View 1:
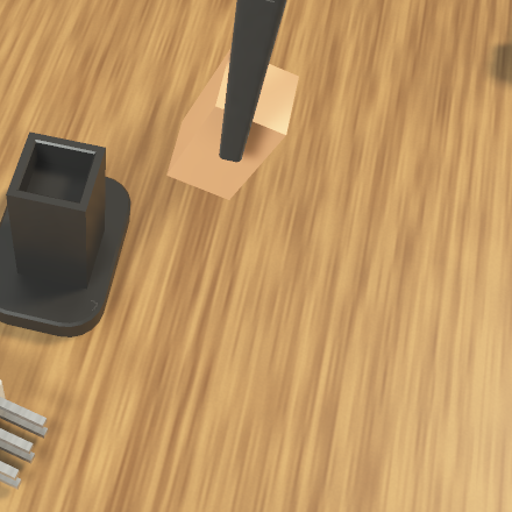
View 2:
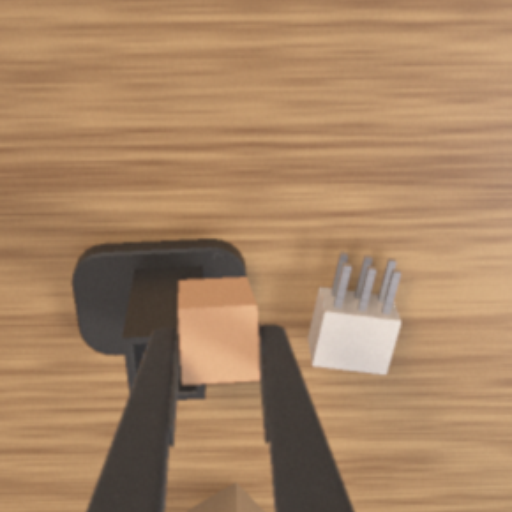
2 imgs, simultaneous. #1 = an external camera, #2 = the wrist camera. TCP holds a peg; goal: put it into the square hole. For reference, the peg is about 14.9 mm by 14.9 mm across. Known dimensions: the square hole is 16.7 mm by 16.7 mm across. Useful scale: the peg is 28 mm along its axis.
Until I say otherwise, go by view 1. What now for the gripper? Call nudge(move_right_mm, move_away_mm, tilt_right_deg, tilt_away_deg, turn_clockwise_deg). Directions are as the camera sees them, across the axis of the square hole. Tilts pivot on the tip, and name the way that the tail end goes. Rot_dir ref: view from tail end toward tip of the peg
nudge(-36.1, 24.1, -15, 6, -1)
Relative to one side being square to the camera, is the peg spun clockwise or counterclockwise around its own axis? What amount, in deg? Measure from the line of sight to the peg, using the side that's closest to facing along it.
18 degrees counterclockwise
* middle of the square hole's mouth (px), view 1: (56, 170)
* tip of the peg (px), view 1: (205, 160)
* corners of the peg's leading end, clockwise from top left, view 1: (182, 121), (242, 146), (229, 200), (166, 175)
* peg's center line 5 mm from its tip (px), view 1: (213, 149)
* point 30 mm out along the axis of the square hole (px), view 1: (52, 98)
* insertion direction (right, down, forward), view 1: [-0.01, 0.53, 0.85]
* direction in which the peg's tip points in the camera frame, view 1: [-0.27, 0.41, 0.87]
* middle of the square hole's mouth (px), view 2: (164, 369)
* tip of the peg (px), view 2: (214, 311)
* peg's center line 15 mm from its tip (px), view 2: (216, 328)
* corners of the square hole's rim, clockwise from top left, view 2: (132, 345), (192, 343), (196, 392), (138, 394)
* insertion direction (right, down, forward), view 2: [-0.01, -0.50, 0.87]
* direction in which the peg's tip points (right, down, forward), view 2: [-0.05, -0.23, 0.97]
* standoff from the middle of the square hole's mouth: 39 mm
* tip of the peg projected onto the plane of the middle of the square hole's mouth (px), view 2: (214, 237)
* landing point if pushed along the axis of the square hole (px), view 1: (190, 252)
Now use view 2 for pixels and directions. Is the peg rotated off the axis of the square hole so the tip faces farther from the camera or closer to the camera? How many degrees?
17 degrees farther
